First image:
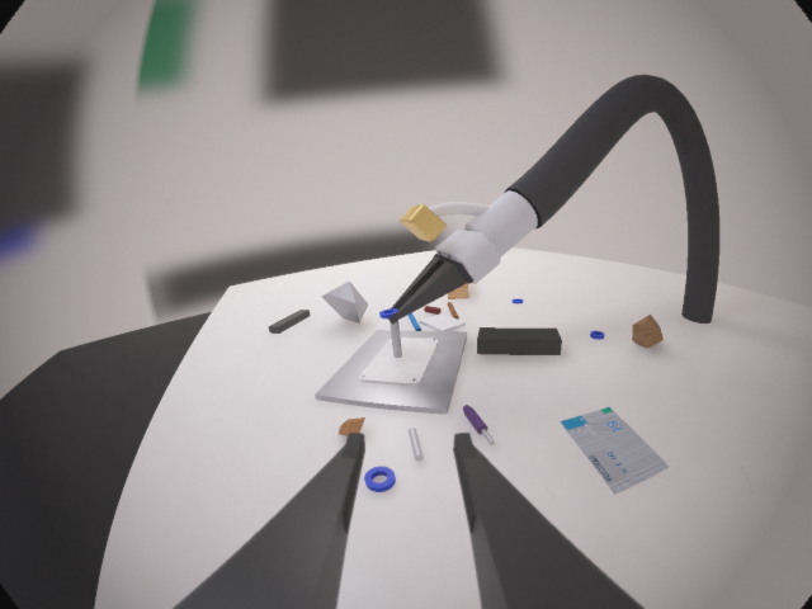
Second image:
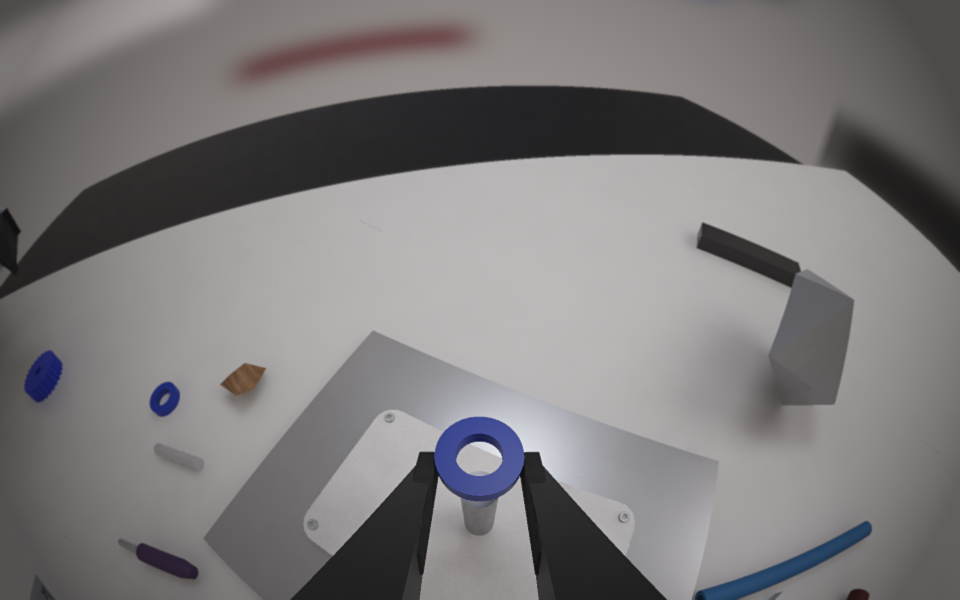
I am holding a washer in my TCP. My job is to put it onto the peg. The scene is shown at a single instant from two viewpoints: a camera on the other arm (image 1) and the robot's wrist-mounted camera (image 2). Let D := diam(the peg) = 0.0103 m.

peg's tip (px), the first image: x=394, y=321
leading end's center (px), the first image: x=389, y=315
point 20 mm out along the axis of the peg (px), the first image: x=392, y=304
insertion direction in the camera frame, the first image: [0.09, 0.95, 0.29]
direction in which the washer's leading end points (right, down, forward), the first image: [0.12, 0.95, 0.30]
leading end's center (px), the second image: x=479, y=461
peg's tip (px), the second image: x=479, y=489
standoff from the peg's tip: 7.9 mm
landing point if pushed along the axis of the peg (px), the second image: x=479, y=472
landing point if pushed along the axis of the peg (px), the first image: x=390, y=322

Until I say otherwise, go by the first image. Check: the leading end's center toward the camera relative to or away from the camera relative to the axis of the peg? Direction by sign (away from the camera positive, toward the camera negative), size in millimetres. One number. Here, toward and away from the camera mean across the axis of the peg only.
-0.5

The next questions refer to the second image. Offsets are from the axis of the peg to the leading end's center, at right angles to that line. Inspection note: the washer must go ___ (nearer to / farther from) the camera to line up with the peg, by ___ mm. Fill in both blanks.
Nearer to, 4.7 mm

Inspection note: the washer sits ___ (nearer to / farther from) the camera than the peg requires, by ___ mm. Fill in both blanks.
Farther from, 4.7 mm

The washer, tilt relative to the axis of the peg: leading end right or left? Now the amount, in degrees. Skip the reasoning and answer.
0 degrees
